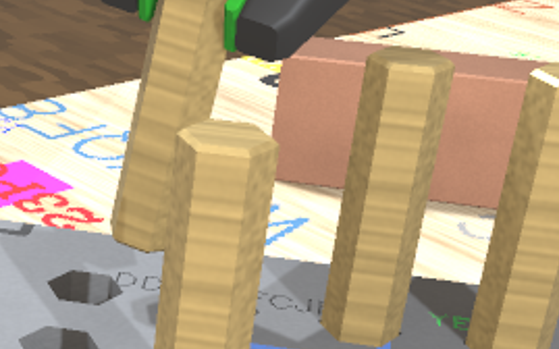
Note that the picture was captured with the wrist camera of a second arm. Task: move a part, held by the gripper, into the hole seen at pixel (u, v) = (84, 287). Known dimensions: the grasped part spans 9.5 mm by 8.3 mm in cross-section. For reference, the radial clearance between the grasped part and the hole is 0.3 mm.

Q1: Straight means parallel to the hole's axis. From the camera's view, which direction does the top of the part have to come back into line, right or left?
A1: Left

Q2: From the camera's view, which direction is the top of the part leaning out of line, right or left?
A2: Right

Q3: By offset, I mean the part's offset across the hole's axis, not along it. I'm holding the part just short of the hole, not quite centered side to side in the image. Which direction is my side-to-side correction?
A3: Leftward.

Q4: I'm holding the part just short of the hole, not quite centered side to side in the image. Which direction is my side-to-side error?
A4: Rightward.

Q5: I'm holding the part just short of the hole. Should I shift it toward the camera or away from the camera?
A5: I should shift it away from the camera.

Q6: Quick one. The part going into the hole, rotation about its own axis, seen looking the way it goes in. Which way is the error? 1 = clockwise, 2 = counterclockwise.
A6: 1

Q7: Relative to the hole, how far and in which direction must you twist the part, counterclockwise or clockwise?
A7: Twist it 15° counterclockwise.
